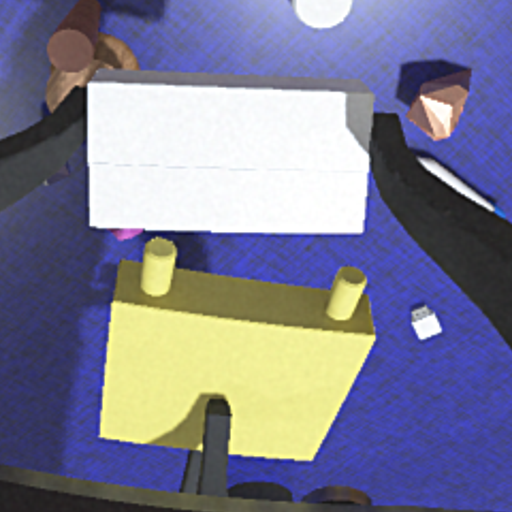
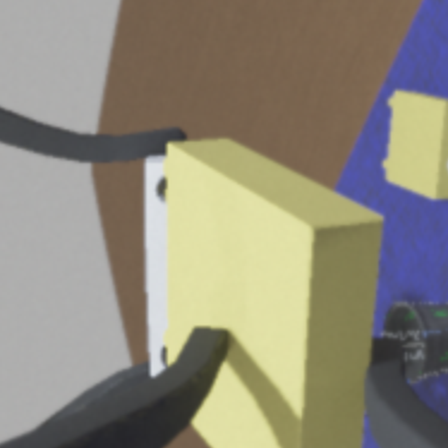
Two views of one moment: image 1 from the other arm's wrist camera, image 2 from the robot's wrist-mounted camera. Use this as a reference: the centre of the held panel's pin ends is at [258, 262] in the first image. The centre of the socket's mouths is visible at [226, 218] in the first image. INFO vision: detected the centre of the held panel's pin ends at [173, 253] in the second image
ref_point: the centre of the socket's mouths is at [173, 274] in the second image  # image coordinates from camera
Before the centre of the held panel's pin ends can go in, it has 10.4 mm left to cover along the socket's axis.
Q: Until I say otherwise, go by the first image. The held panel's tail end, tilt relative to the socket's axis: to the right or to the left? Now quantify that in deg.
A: Left, 10°
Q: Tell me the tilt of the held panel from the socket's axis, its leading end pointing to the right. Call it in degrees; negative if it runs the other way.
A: 10
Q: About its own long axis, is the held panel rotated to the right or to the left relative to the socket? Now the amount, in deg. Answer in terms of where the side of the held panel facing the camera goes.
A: Left, 1°
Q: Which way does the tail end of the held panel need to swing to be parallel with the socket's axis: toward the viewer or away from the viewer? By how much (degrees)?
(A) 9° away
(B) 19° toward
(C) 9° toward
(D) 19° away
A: B
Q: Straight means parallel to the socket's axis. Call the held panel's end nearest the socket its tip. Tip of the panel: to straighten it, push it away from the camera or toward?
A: Away
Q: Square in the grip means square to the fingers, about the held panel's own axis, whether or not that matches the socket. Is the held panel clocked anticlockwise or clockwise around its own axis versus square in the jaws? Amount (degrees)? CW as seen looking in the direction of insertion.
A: Clockwise, 2°
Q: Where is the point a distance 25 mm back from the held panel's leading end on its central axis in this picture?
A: [237, 332]
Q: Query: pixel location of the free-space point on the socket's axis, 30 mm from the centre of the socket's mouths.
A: [223, 337]
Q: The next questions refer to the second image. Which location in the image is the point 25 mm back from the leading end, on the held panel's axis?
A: [216, 290]
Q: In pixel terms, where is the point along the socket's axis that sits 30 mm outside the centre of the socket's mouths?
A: [177, 304]
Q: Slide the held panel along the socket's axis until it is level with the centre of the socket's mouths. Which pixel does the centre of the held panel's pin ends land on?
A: [172, 245]
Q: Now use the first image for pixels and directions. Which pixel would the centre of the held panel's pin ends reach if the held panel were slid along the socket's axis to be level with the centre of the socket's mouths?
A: [260, 219]
